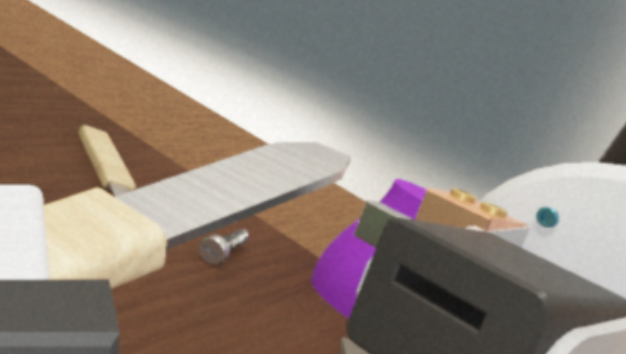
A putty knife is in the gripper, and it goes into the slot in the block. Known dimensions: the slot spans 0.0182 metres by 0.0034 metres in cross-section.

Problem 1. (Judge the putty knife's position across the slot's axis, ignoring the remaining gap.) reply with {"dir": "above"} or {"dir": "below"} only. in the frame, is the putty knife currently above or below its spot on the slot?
{"dir": "above"}
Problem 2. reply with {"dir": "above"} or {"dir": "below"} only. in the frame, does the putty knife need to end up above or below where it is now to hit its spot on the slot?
{"dir": "below"}
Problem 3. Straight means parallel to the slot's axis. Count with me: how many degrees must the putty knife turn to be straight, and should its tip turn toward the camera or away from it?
3 degrees, away from the camera.
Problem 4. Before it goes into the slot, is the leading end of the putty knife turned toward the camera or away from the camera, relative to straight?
toward
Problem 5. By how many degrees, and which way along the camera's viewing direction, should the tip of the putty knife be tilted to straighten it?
3° away from the camera
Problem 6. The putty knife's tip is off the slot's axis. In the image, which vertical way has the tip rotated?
Up
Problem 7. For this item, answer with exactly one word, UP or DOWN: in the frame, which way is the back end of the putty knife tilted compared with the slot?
DOWN
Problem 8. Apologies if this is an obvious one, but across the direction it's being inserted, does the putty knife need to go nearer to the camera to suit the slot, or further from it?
nearer
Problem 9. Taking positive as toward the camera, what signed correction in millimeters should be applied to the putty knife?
+23.4 mm
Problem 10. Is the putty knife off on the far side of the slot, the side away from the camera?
Yes
